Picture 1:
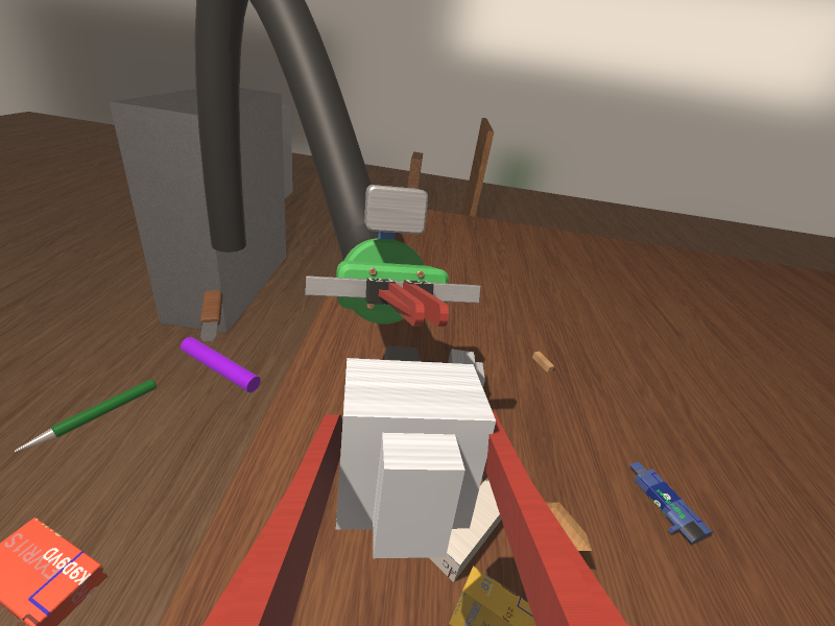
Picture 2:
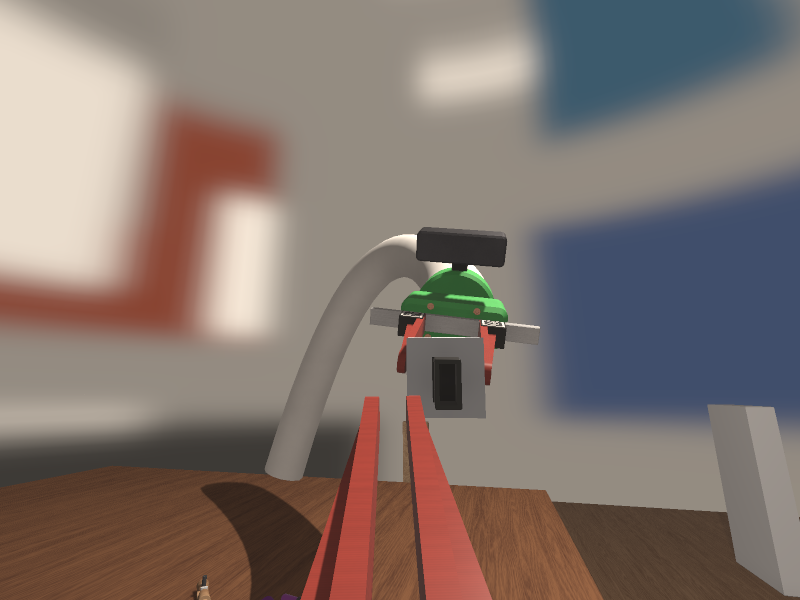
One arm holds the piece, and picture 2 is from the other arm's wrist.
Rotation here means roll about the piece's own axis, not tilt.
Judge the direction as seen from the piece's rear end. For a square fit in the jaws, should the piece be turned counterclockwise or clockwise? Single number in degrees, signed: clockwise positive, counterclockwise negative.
-7
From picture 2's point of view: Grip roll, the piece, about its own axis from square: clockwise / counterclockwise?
counterclockwise
